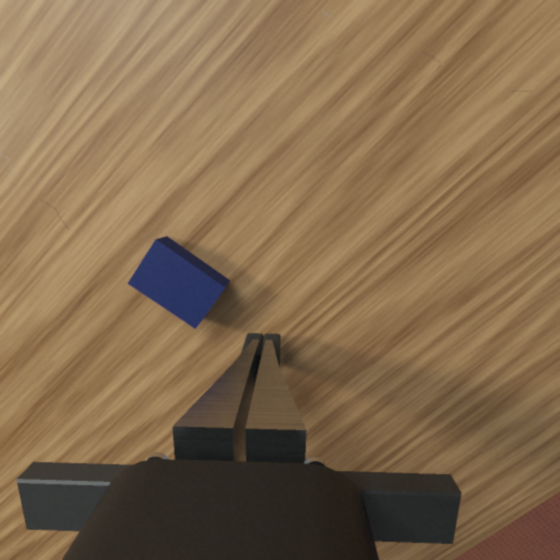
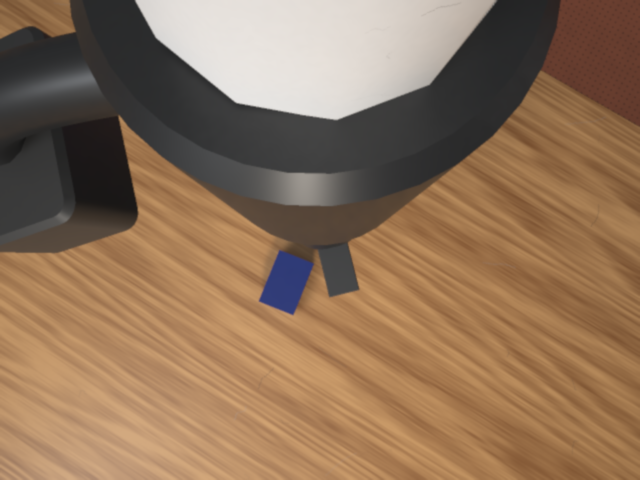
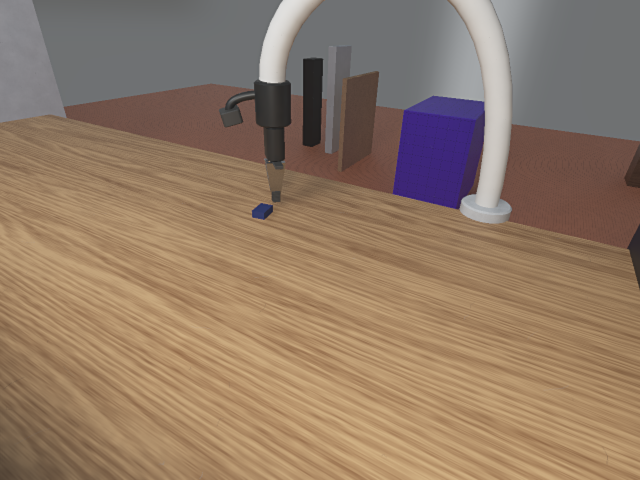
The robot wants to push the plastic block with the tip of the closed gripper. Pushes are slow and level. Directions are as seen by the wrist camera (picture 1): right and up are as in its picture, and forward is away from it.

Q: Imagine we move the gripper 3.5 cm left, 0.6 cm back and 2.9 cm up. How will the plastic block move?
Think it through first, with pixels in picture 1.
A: The push goes from (263, 347) to (186, 287).
In picture 1, it goes mostly left.
The center of mass is at (181, 281).
The push's line passes through the center of mass.
Pushing left, through the center of mass, slides it with almost no turn.
Answer: It slides along with almost no turn.
